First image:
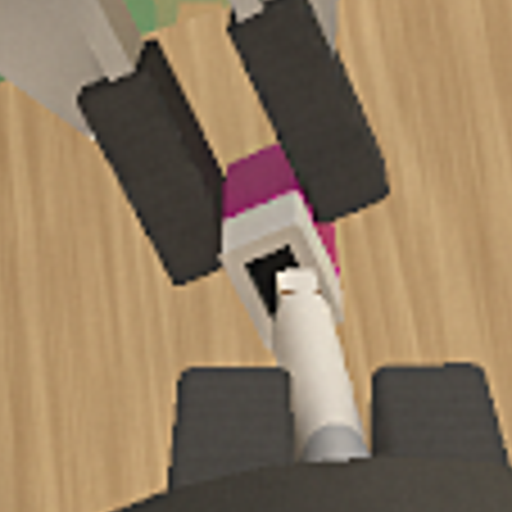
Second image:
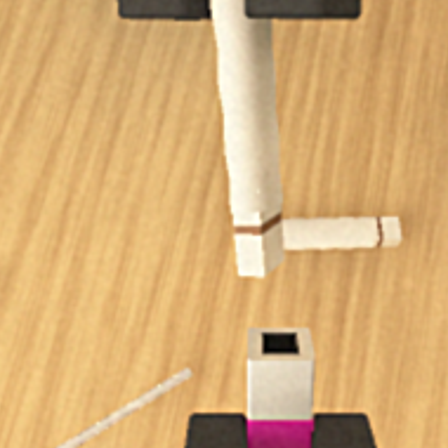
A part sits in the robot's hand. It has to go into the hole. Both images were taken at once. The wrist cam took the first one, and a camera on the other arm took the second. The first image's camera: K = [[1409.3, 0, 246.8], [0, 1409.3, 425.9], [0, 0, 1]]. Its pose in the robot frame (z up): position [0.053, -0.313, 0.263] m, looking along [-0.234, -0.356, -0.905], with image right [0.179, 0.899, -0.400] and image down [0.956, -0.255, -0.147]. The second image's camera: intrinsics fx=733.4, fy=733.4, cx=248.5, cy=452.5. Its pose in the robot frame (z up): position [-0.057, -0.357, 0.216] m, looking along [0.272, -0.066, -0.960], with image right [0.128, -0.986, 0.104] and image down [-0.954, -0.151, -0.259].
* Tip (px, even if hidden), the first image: [295, 302]
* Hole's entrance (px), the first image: [282, 288]
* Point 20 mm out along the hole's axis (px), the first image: [284, 364]
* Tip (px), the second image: [262, 268]
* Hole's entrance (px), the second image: [279, 343]
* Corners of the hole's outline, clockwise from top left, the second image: [263, 333], [294, 333], [297, 354], [264, 354]
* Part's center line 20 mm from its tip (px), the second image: [251, 128]
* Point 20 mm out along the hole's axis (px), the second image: [282, 222]
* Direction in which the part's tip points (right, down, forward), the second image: [0.08, 0.85, 0.51]
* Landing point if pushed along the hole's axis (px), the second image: [261, 351]
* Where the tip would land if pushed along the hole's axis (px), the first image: [293, 253]
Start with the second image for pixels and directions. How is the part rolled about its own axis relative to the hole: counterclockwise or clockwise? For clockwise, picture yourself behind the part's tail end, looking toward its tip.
Clockwise
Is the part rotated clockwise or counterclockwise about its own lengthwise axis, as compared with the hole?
Clockwise
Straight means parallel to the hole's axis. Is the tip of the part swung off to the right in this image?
Yes.
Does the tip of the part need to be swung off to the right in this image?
No.
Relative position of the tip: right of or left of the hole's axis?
Left
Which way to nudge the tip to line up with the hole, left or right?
Right
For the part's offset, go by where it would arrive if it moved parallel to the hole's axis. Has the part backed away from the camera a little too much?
No
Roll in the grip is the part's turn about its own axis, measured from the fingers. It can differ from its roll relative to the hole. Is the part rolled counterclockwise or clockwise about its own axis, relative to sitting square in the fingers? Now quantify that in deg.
Counterclockwise, 0.1°
